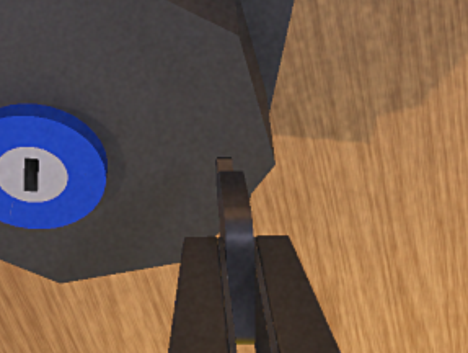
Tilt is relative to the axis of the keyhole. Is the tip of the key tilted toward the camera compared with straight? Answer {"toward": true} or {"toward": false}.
{"toward": false}

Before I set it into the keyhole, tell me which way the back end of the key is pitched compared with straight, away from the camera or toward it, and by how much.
Toward the camera by 19°

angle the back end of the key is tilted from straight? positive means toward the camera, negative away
+19°

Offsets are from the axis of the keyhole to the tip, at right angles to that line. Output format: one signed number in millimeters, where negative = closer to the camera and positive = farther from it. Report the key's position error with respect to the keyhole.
-17

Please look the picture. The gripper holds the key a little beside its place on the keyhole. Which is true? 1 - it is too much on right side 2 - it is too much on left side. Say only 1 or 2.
1

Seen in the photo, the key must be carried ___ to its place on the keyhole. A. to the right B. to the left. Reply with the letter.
B

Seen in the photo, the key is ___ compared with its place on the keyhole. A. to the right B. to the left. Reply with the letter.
A

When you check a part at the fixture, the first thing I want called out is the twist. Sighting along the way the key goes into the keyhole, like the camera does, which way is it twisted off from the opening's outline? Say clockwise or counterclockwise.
counterclockwise

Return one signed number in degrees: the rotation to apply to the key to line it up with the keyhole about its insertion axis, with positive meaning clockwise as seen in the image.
9
